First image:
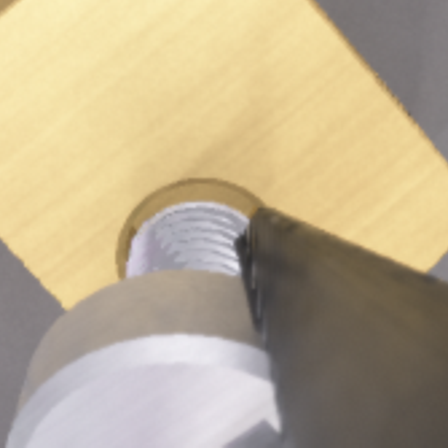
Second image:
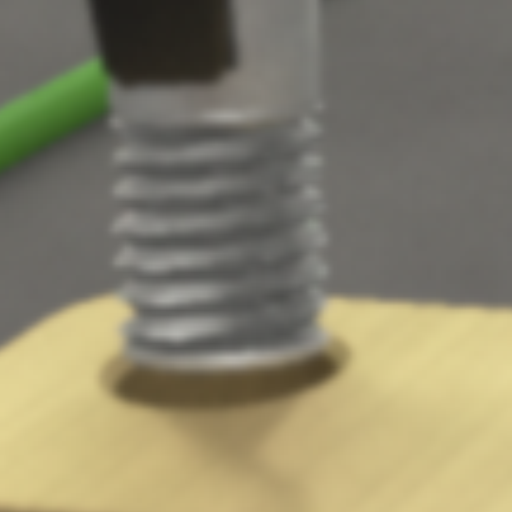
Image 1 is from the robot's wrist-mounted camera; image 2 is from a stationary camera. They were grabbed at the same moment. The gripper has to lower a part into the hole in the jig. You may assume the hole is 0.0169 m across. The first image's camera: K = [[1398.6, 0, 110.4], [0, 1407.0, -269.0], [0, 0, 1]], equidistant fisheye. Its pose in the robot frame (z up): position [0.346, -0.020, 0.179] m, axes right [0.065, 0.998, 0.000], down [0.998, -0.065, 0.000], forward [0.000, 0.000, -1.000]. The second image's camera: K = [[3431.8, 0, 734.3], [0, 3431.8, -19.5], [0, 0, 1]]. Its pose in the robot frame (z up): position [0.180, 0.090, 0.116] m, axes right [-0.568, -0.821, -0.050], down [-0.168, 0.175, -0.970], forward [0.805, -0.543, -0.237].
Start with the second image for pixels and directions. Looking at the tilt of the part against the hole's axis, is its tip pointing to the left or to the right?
Left
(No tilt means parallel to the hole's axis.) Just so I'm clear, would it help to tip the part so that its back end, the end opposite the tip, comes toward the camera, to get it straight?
Yes
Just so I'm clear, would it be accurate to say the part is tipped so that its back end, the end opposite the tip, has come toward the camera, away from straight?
No
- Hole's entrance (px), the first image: [200, 256]
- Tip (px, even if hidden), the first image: [200, 260]
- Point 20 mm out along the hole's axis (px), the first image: [212, 328]
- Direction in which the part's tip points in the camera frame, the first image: [0.09, -0.09, 0.99]
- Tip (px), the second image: [224, 351]
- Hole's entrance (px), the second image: [225, 365]
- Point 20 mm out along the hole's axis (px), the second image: [202, 108]
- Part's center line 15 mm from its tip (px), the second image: [217, 153]
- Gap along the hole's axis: 1 mm
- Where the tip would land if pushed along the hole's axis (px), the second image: [225, 364]
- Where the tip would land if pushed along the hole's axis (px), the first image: [199, 256]
